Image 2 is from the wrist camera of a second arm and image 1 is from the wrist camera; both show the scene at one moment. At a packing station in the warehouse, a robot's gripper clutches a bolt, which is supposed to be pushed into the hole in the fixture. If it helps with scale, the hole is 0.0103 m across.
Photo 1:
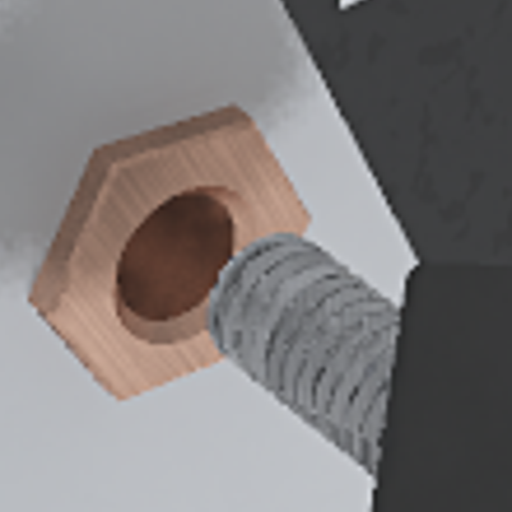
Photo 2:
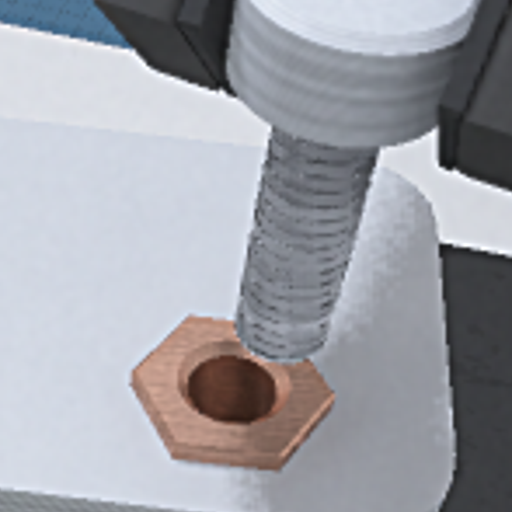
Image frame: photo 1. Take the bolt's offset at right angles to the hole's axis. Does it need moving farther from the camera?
Yes.
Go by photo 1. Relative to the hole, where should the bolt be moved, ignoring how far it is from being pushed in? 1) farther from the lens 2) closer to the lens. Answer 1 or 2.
1
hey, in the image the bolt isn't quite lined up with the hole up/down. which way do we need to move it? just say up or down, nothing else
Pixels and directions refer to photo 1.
down
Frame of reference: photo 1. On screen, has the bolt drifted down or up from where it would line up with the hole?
Up
